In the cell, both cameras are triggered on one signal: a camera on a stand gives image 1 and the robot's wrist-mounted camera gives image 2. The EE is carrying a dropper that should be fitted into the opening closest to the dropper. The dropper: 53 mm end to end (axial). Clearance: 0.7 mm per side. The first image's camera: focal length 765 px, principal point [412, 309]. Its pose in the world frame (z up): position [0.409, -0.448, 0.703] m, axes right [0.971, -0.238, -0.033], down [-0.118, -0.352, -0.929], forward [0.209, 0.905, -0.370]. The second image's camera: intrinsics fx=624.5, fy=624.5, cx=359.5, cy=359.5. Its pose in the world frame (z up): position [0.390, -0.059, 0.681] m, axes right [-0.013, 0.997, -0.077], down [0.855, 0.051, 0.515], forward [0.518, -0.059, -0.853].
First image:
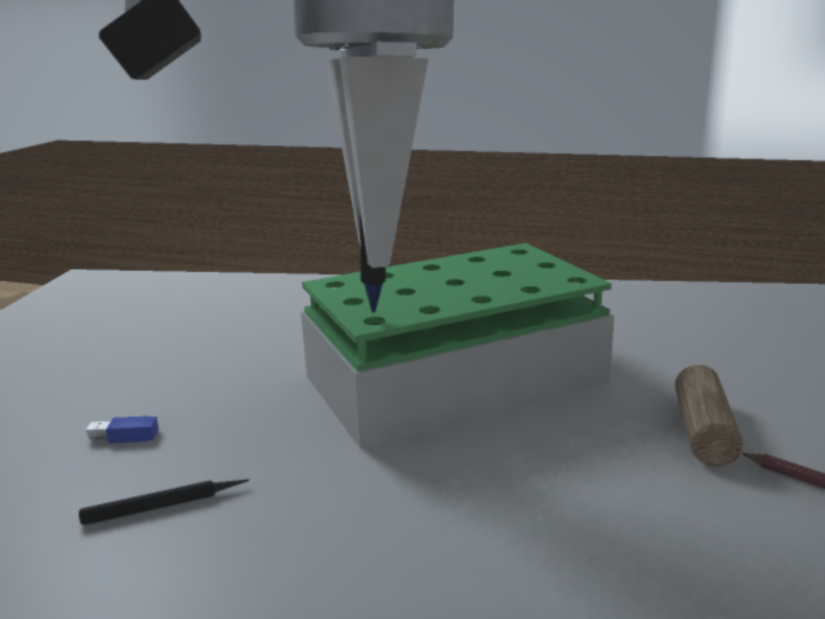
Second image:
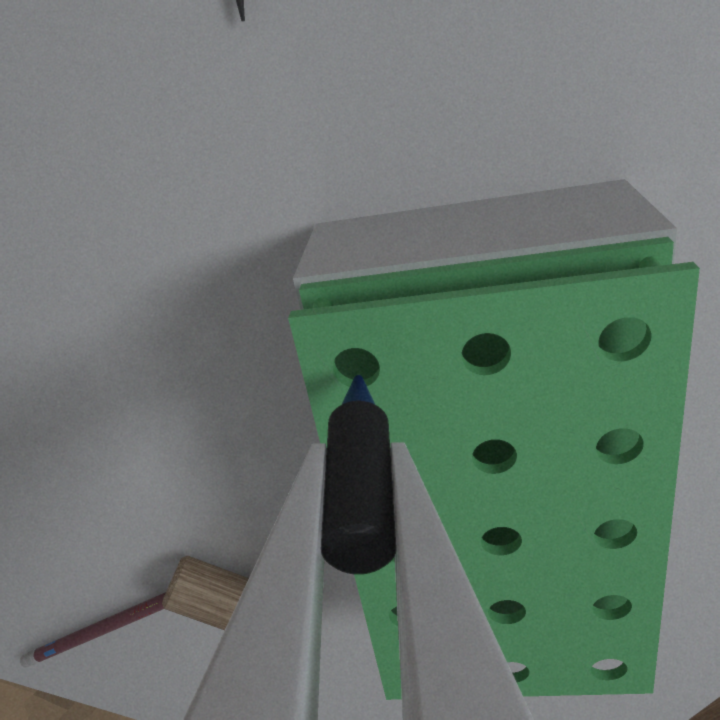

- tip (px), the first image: [373, 312]
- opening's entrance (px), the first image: [374, 320]
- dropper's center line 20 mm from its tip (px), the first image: [373, 276]
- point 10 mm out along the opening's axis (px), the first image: [373, 303]
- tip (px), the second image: [358, 378]
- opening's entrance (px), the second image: [356, 368]
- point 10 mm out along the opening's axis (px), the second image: [352, 390]
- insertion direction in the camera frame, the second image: [0.08, -0.52, 0.85]
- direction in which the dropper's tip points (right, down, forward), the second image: [0.00, -0.57, 0.82]
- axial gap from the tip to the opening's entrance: 0.48 cm
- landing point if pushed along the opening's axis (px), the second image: [359, 368]
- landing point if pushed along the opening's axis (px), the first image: [374, 320]
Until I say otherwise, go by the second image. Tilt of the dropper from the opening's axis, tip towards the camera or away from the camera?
towards
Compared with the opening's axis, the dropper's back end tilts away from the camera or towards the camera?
away
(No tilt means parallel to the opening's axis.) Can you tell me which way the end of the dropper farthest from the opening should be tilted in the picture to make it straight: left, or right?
Left
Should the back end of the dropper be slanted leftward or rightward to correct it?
It should be slanted leftward.
